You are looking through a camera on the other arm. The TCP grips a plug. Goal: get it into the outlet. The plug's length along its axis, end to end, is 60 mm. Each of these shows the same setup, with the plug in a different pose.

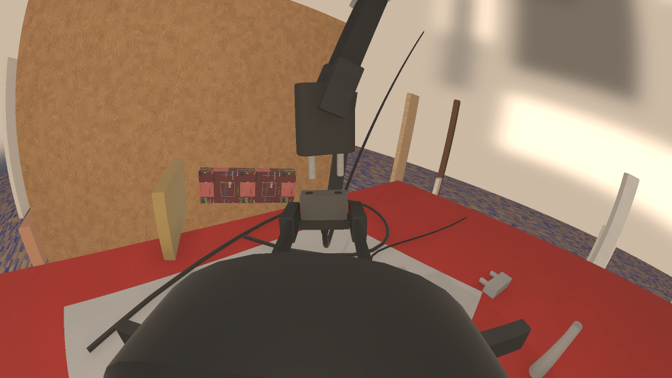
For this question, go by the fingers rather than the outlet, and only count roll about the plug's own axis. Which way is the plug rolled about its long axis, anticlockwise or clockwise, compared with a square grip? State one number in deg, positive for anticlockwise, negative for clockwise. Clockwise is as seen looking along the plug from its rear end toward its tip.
0

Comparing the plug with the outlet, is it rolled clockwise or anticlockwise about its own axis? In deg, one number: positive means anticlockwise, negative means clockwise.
19

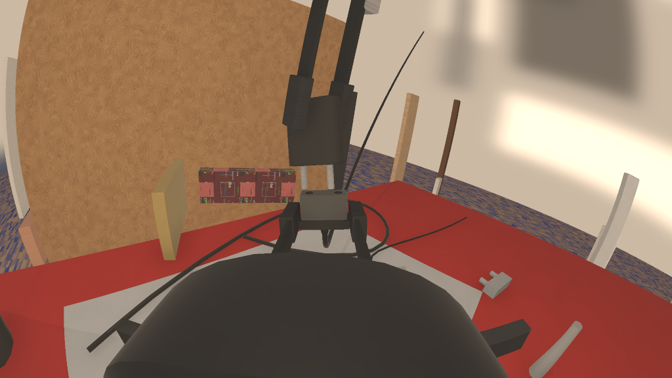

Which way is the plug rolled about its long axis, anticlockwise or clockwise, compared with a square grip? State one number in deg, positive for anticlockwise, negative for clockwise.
30

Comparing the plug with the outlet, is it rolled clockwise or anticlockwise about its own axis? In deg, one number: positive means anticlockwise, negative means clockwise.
-21

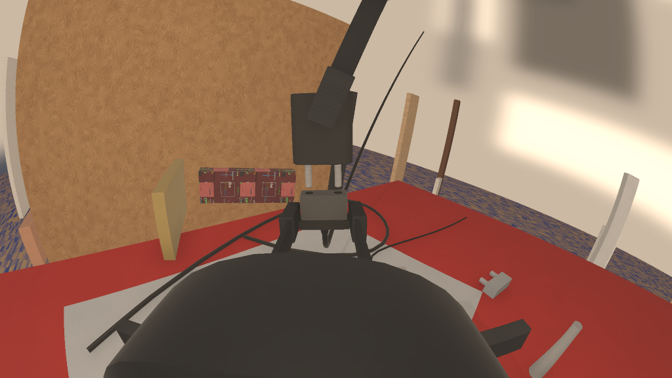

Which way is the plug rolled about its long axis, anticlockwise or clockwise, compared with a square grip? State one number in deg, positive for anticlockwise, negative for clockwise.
0

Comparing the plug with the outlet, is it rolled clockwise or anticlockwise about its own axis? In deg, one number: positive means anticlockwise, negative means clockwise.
0

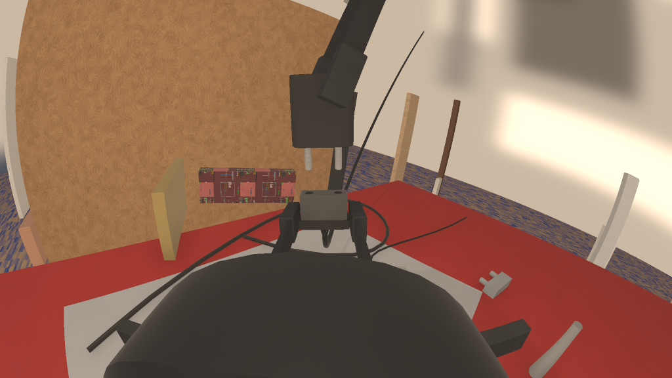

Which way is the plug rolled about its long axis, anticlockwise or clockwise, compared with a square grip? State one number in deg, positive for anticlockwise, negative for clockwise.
-21

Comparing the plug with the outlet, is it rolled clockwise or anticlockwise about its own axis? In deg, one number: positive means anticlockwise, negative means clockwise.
1

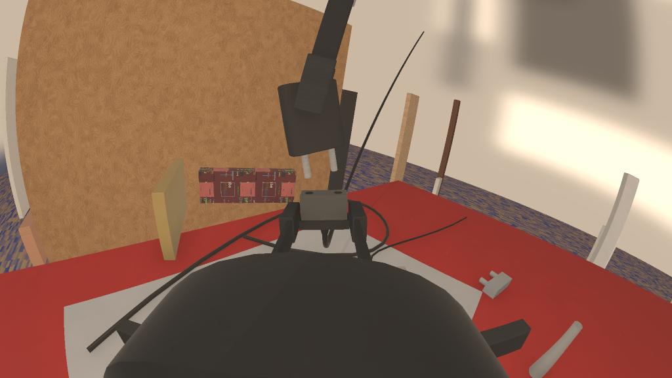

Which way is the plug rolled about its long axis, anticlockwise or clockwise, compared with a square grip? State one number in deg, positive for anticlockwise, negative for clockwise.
27

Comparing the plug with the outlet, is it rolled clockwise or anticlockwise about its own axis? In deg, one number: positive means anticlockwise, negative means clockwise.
27

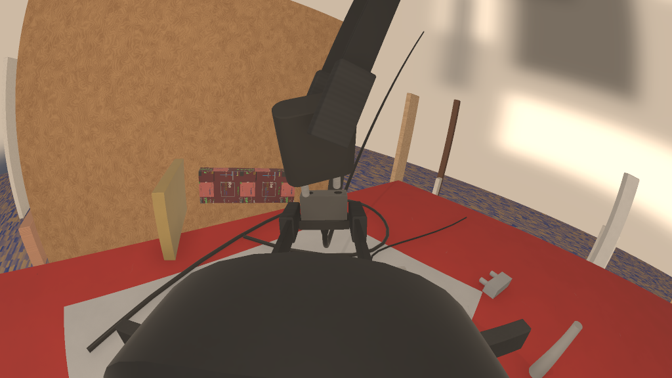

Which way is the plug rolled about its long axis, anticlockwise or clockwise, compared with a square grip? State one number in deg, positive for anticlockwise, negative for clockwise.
-3

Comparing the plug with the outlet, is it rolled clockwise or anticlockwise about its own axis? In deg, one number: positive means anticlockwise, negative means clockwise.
17

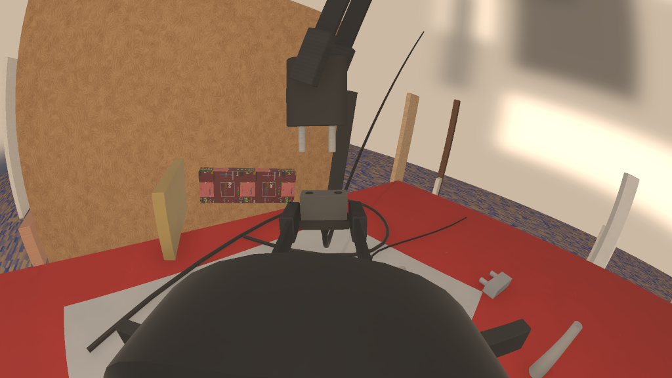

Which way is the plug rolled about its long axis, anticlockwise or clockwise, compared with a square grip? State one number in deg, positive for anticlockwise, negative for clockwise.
18

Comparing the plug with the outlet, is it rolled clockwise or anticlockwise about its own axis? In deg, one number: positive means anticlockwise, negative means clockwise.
-8

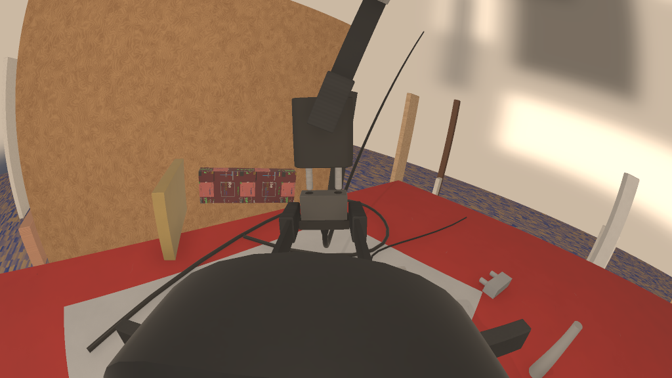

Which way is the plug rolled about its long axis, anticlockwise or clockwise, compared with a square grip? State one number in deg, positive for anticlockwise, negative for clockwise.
0

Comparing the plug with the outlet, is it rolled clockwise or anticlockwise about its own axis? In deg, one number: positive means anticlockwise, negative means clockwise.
0
